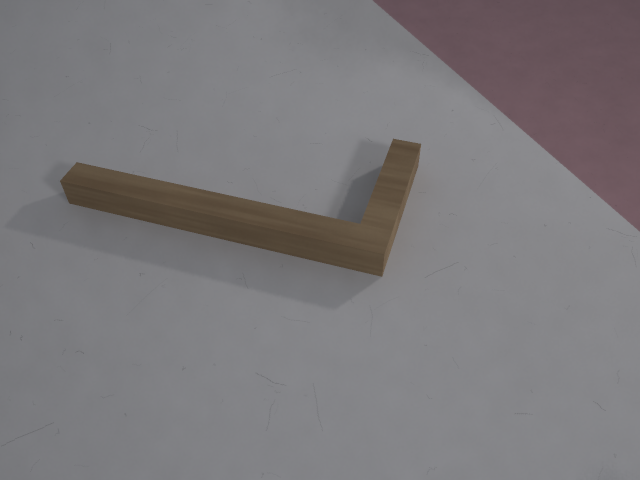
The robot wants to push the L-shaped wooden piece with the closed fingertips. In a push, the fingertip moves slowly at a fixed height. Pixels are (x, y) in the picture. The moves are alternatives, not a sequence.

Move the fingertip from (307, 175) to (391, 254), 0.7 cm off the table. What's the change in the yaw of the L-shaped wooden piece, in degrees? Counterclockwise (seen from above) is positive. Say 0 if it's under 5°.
-14

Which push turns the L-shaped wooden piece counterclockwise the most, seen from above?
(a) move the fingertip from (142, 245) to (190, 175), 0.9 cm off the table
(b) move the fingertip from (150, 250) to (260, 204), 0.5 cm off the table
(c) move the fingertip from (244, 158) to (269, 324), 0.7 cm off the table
(c)

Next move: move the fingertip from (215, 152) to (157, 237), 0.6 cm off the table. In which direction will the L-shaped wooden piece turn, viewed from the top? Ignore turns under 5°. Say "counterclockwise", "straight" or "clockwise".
counterclockwise

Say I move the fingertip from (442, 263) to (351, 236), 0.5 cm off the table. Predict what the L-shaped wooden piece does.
It slides along with almost no turn.

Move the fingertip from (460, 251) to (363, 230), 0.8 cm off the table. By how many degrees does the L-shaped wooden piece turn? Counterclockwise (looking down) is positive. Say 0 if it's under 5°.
0

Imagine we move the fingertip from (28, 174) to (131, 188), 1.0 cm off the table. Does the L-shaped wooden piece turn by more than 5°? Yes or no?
No
